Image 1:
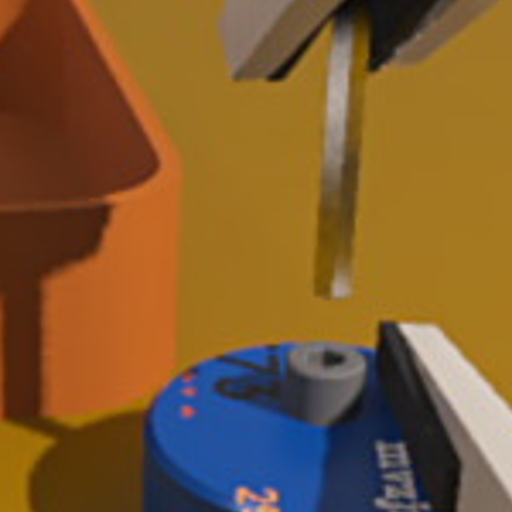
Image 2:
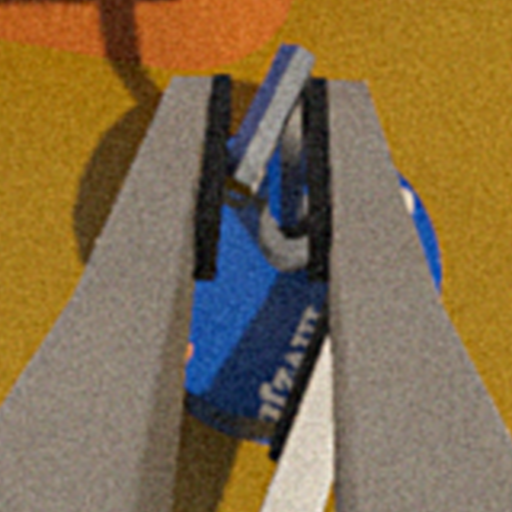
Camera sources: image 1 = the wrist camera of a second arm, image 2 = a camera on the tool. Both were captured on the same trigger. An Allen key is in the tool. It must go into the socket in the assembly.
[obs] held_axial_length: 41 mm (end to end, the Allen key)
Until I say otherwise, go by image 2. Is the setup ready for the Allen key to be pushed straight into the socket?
Not yet. Move the Allen key 0.9 mm right and 1.9 mm away from the camera. Then guide it straight in.

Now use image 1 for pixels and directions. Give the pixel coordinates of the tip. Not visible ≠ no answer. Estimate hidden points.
(330,292)

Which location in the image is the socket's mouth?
(325,356)

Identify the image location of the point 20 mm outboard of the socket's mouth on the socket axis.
(338,185)

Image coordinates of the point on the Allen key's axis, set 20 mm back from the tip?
(343,111)

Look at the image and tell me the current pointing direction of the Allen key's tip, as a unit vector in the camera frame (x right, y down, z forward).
[-0.03, 0.90, 0.44]

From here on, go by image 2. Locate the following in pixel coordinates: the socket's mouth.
(293,223)

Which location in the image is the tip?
(286,212)

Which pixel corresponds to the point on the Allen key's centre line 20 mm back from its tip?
(288,146)

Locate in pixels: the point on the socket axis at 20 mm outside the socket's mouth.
(296,161)

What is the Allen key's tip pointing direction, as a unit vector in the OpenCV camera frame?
[-0.07, 0.43, 0.90]

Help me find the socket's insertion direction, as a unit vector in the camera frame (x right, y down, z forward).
[-0.08, 0.43, 0.90]

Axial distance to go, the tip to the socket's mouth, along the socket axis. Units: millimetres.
8.8 mm

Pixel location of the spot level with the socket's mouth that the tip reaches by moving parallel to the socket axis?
(285,237)

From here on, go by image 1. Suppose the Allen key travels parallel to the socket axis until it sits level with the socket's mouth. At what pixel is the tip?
(324,365)

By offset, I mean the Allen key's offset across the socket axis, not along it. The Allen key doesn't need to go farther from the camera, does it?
Yes, it does.

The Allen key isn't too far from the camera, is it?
No, it isn't.
